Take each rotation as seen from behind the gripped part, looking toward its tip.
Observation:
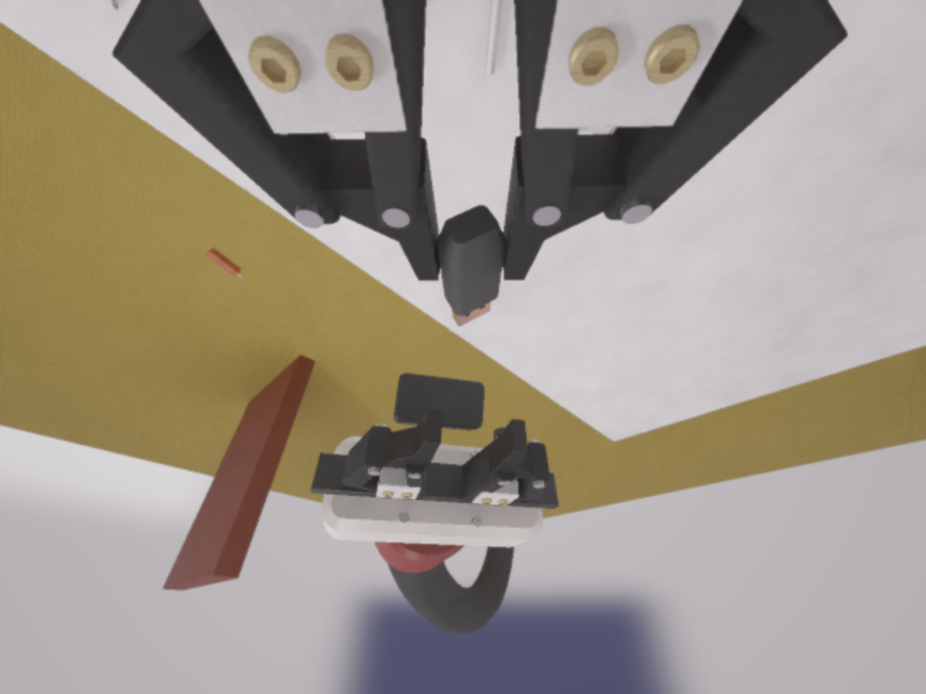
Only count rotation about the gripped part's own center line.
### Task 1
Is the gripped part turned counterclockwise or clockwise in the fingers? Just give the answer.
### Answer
Counterclockwise
